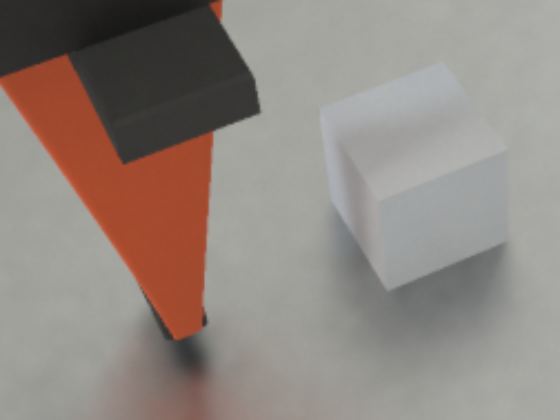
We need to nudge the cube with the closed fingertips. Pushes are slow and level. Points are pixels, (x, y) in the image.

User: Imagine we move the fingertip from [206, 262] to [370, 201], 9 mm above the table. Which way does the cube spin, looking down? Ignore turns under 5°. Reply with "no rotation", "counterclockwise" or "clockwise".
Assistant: no rotation
